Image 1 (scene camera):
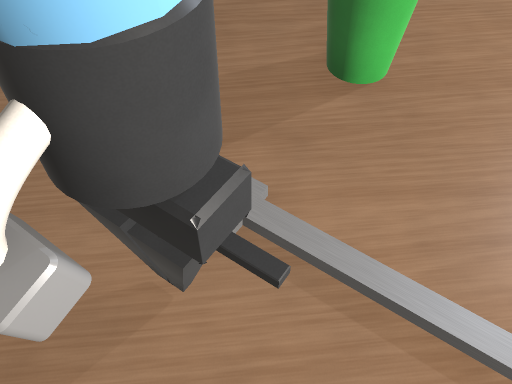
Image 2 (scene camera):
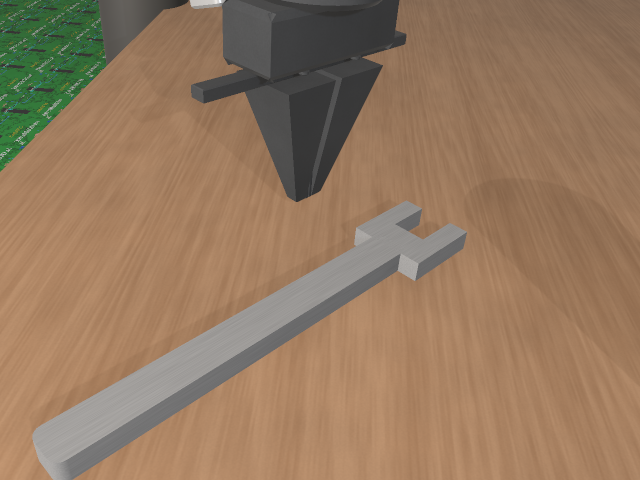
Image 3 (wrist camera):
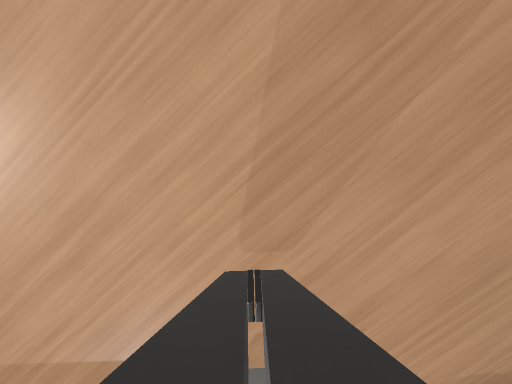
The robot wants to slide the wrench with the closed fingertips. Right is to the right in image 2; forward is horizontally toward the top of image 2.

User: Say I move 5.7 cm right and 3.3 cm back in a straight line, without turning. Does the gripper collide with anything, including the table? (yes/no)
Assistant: yes
